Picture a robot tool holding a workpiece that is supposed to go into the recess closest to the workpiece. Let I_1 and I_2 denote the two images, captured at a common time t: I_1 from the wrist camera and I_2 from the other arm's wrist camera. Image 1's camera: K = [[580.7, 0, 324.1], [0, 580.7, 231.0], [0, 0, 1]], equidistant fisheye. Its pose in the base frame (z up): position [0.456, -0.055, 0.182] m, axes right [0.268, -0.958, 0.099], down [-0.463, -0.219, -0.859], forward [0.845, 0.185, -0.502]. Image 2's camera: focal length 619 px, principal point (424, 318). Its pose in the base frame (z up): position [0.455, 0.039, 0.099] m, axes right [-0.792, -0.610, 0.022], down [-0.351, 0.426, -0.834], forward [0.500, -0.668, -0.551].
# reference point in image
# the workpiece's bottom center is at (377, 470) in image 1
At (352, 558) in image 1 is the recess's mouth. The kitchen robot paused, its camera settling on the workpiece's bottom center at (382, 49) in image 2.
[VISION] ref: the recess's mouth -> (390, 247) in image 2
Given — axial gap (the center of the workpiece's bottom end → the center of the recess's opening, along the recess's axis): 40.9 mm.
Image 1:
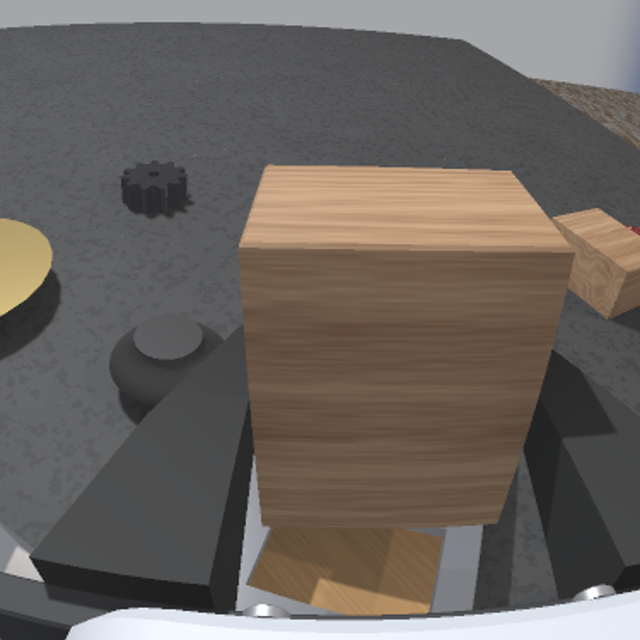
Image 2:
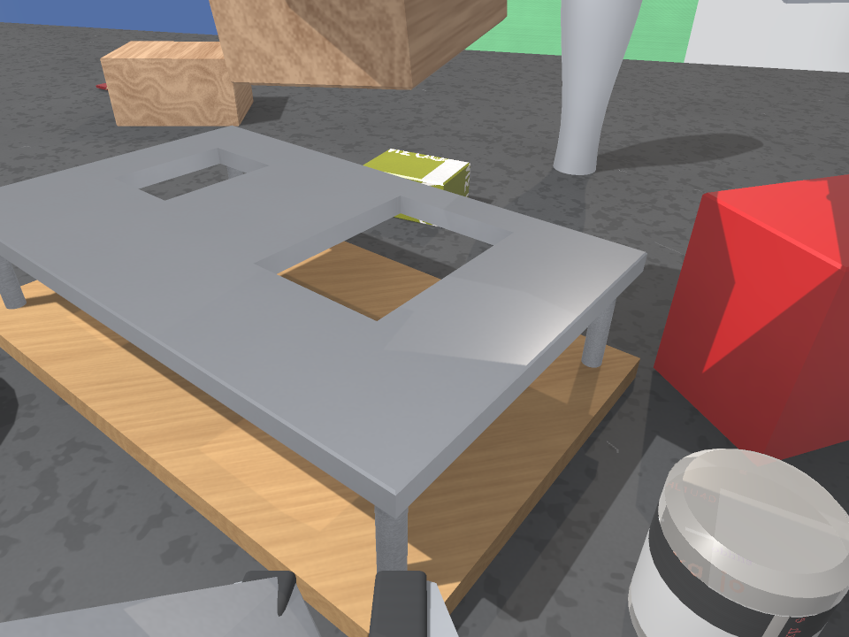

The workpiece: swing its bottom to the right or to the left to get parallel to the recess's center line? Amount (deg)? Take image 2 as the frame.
Left, 7°
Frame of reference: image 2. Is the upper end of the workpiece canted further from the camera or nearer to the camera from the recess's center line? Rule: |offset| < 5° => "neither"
neither
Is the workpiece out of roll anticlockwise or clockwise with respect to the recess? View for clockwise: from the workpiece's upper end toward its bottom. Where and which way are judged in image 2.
Anticlockwise
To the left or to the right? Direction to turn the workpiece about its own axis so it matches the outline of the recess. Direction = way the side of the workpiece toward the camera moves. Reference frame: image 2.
Left
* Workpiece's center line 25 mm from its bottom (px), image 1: (385, 386)
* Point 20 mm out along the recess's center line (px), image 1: (363, 522)
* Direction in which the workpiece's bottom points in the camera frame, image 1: [-0.01, 0.90, 0.43]
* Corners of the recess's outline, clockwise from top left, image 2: (253, 263), (400, 195), (513, 232), (376, 321)
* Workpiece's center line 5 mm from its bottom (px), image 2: (379, 20)
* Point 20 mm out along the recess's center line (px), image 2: (390, 159)
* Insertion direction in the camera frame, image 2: [-0.02, 0.83, 0.55]
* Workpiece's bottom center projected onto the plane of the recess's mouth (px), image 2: (385, 245)
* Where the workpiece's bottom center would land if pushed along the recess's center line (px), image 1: (352, 554)
